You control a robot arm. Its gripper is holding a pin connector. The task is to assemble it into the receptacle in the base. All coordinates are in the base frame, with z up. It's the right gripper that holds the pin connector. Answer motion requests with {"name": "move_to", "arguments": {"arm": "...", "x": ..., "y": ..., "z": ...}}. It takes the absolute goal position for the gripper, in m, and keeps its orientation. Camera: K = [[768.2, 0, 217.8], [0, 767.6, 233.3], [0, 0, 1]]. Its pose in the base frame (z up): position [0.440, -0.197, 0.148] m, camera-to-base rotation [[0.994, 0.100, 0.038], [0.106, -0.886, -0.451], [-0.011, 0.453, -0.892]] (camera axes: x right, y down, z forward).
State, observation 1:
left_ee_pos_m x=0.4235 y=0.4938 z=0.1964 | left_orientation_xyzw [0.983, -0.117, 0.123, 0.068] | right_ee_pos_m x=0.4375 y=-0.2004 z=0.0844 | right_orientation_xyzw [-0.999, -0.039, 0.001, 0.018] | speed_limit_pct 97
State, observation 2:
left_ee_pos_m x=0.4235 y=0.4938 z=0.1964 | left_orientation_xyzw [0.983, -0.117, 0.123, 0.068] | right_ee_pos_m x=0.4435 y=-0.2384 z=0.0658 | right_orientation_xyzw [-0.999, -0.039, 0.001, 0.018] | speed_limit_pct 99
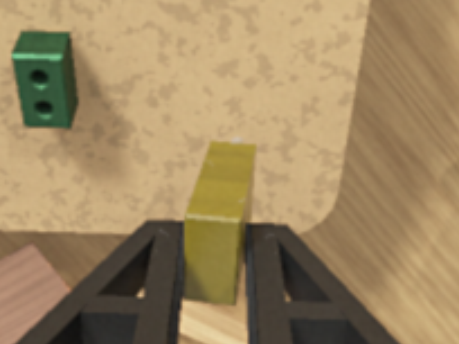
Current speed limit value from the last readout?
99%

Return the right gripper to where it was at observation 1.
{"name": "move_to", "arguments": {"arm": "right", "x": 0.4375, "y": -0.2004, "z": 0.0844}}

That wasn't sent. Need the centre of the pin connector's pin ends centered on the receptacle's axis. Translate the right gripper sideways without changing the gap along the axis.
{"name": "move_to", "arguments": {"arm": "right", "x": 0.4149, "y": -0.2346, "z": 0.0675}}

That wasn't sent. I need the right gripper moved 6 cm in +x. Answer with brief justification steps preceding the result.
Now at x=0.4435 y=-0.2384 z=0.0658
Move by x=0.0600 y=0.0000 z=0.0000
x: 0.4435 + 0.0600 = 0.5035
y: -0.2384 + 0.0000 = -0.2384
z: 0.0658 + 0.0000 = 0.0658
Answer: {"name": "move_to", "arguments": {"arm": "right", "x": 0.5035, "y": -0.2384, "z": 0.0658}}
